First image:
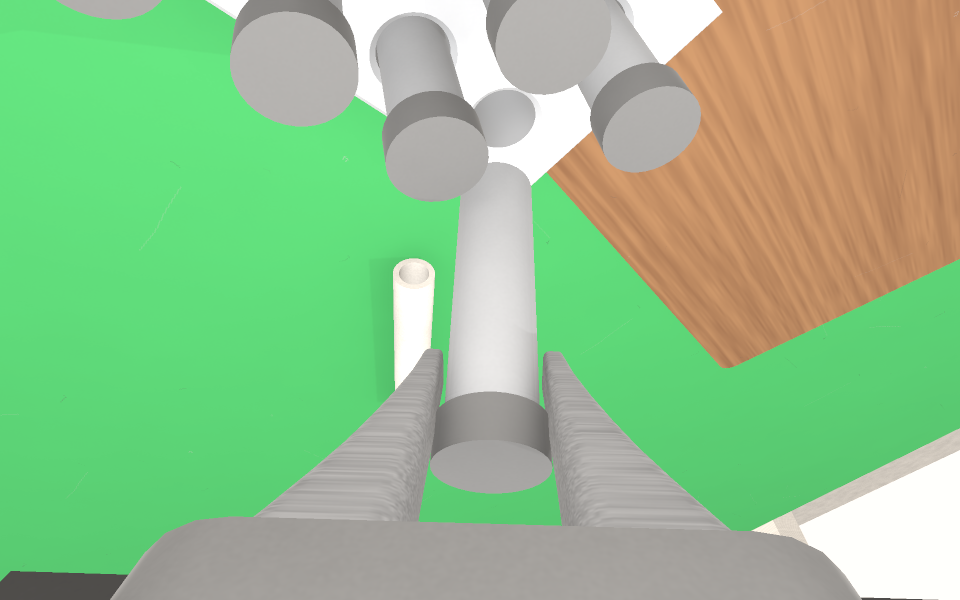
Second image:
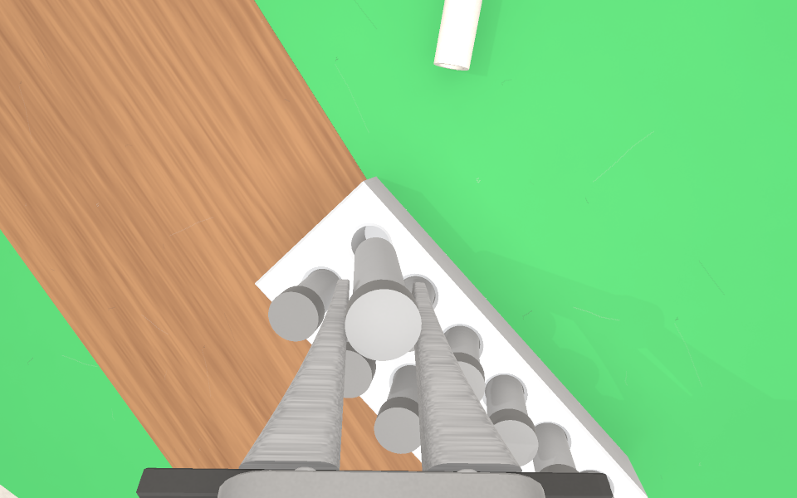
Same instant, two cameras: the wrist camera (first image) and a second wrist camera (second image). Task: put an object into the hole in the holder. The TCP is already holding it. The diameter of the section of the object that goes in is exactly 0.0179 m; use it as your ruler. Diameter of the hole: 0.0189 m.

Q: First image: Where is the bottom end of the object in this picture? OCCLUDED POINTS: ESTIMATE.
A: (496, 188)
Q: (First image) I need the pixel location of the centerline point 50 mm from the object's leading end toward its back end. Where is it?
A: (493, 346)
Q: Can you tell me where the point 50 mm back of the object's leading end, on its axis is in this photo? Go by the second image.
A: (379, 295)
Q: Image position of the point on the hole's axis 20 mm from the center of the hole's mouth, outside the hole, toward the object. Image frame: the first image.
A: (519, 167)
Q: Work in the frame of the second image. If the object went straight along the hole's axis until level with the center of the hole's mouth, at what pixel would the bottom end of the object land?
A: (385, 245)
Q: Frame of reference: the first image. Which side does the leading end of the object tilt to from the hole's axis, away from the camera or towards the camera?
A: away
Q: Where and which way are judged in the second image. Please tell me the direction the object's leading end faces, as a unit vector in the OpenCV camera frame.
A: [-0.07, -0.24, 0.97]
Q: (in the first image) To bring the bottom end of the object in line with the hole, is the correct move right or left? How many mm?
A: right, 7 mm
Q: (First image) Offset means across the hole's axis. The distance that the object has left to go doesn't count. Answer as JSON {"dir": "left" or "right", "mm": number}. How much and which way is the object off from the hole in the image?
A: {"dir": "left", "mm": 7}
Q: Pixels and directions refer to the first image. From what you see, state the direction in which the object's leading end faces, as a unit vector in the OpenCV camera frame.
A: [0.03, -0.76, 0.64]
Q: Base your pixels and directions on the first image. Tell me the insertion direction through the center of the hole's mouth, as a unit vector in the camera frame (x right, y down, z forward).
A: [-0.18, -0.76, 0.62]
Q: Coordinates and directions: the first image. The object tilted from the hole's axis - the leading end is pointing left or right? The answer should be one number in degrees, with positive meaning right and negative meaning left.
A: 11.4
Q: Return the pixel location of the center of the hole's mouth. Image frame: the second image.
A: (369, 245)
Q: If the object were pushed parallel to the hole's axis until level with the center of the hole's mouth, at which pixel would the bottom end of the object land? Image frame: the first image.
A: (477, 128)
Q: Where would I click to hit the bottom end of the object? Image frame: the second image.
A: (375, 257)
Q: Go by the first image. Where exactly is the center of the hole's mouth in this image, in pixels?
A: (504, 123)
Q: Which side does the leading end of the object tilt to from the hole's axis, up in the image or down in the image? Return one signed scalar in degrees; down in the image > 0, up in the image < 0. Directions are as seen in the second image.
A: -1.7
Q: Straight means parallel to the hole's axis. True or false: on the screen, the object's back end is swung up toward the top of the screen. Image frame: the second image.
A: False
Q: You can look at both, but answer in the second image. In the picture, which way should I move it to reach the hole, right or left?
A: left
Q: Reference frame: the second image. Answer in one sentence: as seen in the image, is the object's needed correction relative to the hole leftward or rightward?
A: Its needed correction is leftward.
